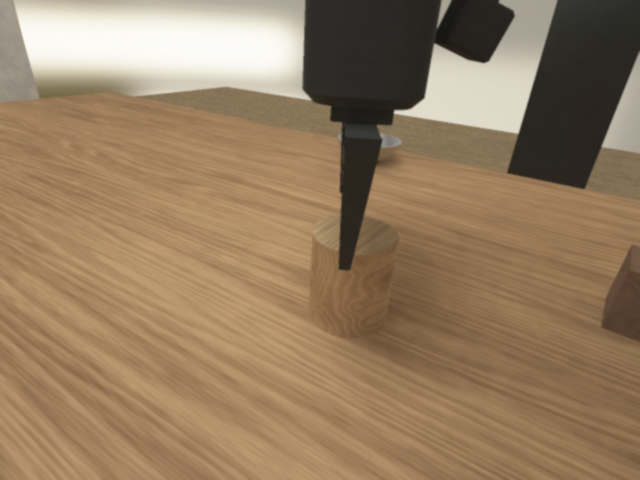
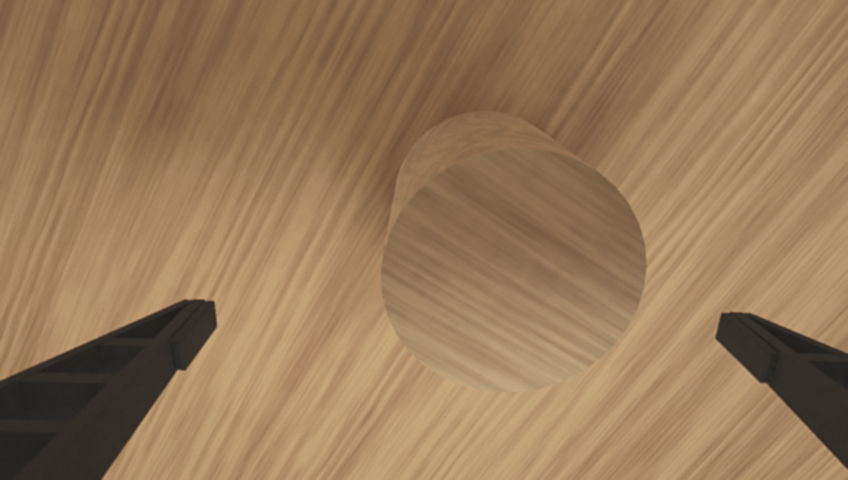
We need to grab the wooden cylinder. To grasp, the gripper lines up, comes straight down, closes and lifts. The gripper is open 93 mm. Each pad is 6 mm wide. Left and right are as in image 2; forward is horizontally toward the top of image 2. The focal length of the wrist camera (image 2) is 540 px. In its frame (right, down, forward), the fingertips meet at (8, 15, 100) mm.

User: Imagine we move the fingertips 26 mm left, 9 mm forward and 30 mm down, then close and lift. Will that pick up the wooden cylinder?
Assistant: No.

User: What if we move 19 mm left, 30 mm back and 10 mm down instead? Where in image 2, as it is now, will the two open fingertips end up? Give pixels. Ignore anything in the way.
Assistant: (163, 415) and (584, 424)

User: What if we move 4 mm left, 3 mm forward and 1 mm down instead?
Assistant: (197, 294) and (695, 306)
